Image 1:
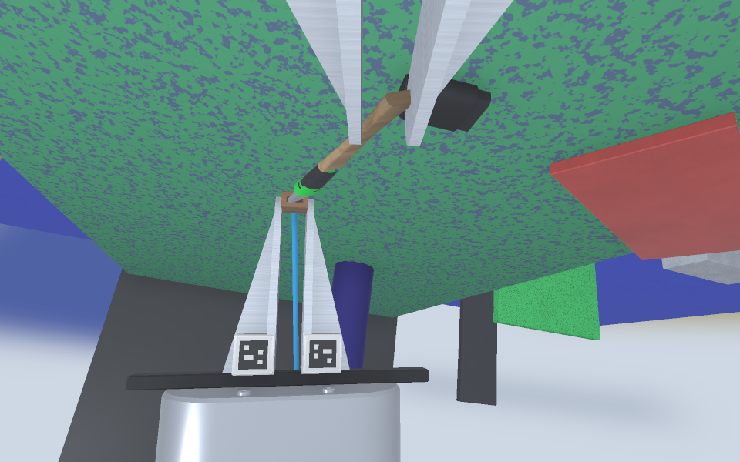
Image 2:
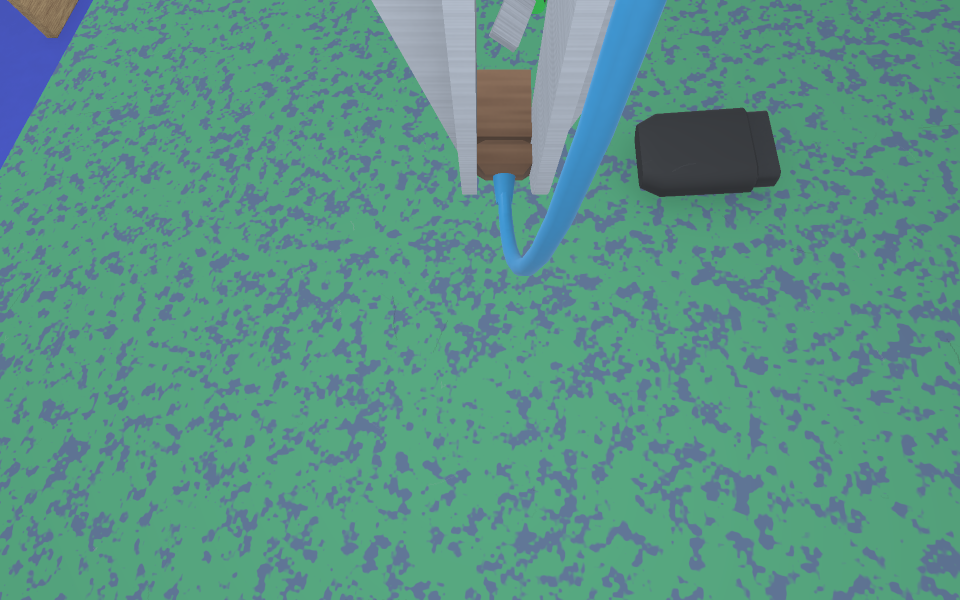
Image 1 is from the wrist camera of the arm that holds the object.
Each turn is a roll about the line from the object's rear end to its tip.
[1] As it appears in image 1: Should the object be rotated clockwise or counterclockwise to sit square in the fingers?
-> clockwise
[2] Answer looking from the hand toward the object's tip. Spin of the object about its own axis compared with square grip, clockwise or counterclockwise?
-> counterclockwise
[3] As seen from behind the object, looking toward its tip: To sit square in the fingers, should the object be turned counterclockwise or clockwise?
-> clockwise
